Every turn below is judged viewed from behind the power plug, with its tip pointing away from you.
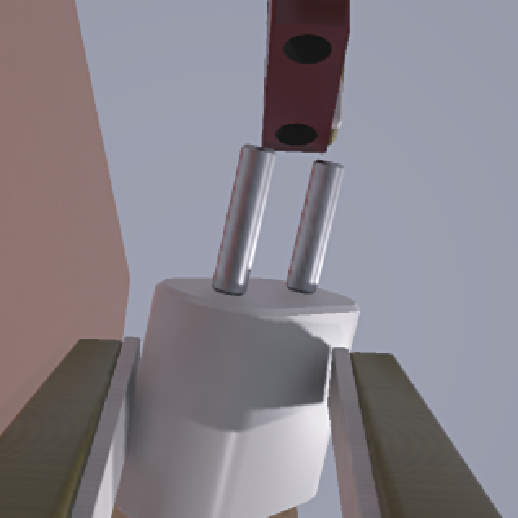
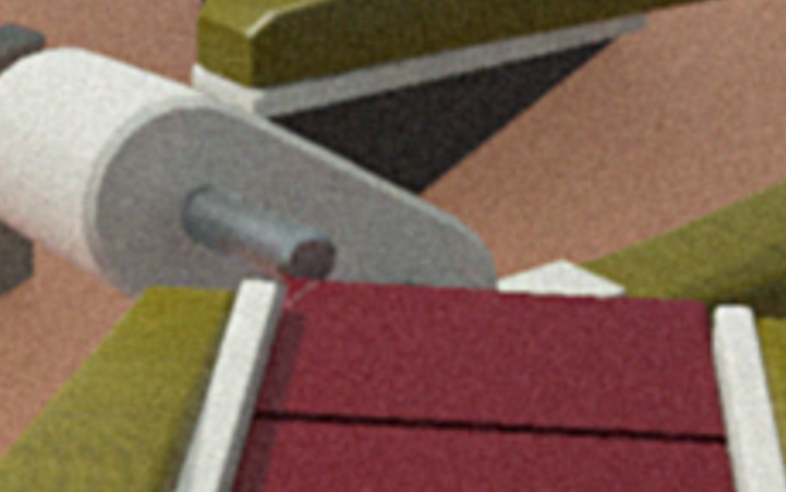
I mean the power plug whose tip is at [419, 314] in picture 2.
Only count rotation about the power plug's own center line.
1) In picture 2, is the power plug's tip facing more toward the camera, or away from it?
toward
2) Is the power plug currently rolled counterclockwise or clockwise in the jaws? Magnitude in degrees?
31.9° counterclockwise
